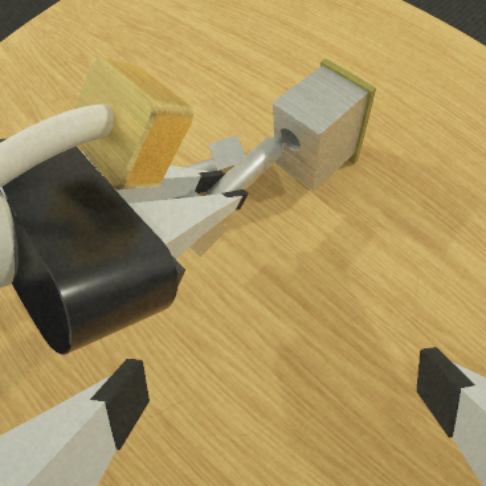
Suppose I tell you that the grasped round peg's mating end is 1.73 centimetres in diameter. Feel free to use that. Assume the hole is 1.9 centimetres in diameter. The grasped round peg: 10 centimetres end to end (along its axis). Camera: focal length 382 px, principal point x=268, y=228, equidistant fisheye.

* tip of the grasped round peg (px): x=282, y=138
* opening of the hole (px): x=290, y=139
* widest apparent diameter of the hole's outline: 26 px
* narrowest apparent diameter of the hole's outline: 12 px
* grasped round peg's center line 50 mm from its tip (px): x=233, y=183
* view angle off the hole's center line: 62 degrees
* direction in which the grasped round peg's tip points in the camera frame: [0.67, -0.69, 0.27]
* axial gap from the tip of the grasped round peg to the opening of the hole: 3.4 mm
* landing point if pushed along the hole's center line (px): x=285, y=135
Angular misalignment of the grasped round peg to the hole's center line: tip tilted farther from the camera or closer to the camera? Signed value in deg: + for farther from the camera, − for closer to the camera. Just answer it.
0
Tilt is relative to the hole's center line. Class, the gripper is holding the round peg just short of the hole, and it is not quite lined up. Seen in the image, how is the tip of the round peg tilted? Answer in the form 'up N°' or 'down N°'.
up 2°
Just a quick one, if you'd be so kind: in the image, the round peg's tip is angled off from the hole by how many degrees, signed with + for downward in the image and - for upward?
-2°
